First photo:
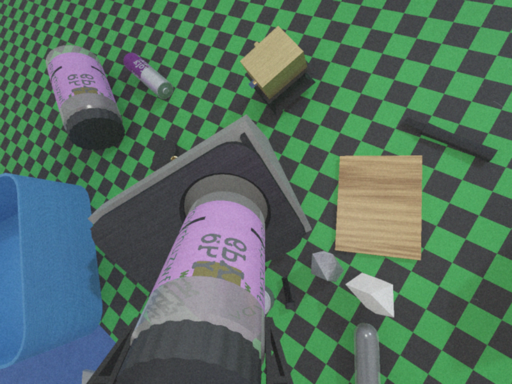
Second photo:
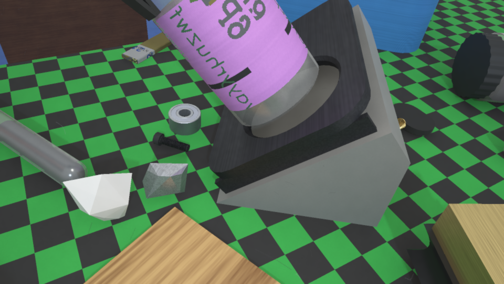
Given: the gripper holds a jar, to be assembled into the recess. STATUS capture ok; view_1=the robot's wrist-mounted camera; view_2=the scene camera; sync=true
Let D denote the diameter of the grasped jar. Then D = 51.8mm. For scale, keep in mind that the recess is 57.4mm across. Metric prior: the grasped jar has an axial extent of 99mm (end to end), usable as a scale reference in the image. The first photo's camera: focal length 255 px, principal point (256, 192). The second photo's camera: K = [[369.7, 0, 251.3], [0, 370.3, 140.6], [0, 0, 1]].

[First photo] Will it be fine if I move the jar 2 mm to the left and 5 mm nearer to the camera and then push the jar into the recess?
Yes. It's already straight, so go ahead.
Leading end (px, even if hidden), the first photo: (226, 223)
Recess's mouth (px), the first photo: (225, 214)
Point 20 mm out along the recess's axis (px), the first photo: (221, 232)
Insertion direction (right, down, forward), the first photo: [0.00, -0.47, 0.88]
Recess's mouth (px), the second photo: (288, 94)
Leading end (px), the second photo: (278, 94)
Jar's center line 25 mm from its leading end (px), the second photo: (251, 58)
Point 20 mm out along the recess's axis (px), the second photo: (267, 66)
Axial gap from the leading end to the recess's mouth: 2 mm
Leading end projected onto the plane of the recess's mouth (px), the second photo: (280, 96)
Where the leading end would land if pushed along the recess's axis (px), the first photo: (226, 221)
